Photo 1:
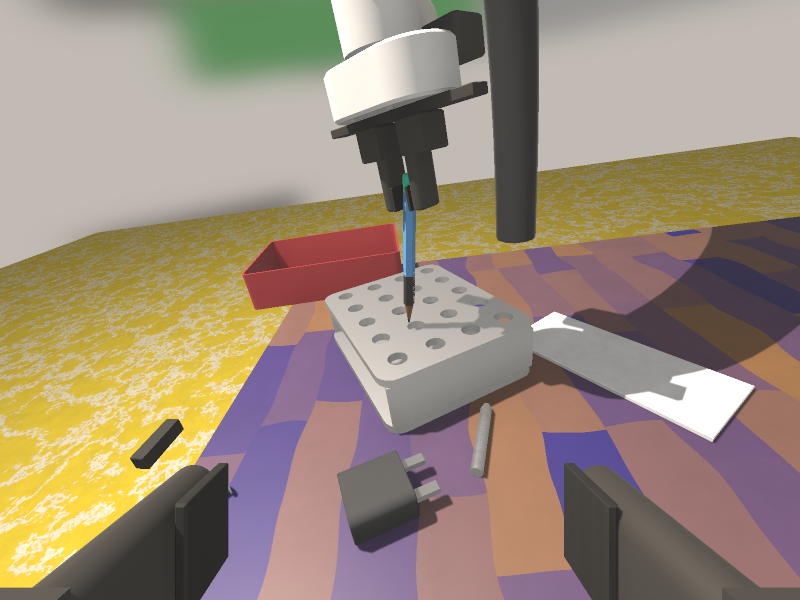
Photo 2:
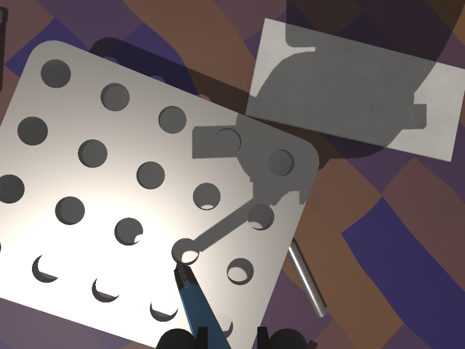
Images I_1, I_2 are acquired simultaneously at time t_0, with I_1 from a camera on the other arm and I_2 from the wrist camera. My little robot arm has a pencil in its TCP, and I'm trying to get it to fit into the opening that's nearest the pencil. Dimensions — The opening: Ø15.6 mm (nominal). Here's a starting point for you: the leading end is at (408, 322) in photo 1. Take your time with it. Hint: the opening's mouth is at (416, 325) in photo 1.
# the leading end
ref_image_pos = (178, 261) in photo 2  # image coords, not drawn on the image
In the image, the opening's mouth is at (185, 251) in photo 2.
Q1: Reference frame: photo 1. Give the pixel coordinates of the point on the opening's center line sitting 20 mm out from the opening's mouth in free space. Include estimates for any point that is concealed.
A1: (413, 305)

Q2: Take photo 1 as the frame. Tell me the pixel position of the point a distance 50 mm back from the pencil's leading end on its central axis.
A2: (409, 272)

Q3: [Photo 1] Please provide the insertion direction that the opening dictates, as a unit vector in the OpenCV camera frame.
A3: [0.14, 0.89, 0.44]

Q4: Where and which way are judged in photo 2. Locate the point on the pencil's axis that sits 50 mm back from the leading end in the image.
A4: (191, 295)

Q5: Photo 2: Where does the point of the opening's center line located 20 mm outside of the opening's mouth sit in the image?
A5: (183, 261)

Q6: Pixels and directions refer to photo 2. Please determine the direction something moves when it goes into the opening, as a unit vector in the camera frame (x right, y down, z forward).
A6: [-0.10, 0.00, 1.00]

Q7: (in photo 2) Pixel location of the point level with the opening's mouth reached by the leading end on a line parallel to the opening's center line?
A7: (178, 259)

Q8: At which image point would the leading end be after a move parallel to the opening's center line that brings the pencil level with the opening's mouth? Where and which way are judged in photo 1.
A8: (409, 326)

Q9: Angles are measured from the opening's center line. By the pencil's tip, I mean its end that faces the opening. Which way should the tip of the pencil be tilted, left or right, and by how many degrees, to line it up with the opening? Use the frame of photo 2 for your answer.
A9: Right, 10 degrees

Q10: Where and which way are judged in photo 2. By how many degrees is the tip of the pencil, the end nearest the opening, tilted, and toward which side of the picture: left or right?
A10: 10° to the left

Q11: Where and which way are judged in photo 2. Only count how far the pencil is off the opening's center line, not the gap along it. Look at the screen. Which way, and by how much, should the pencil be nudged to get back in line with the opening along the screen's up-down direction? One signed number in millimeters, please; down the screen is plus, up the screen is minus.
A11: -4.3 mm

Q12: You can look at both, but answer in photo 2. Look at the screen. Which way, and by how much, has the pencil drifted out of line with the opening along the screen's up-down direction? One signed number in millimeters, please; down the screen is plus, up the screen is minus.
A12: +4.3 mm

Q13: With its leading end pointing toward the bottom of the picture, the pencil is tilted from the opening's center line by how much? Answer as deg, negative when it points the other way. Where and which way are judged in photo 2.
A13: 0

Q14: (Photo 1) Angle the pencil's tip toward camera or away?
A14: toward
